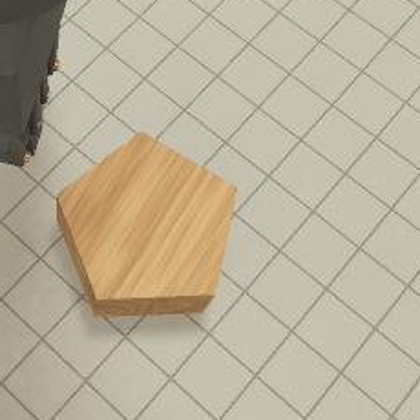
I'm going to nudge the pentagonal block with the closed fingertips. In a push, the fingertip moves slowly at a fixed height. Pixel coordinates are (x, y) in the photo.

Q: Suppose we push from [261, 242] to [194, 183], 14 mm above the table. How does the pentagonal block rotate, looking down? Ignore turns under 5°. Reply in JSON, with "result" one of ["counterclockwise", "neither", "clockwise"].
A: {"result": "counterclockwise"}
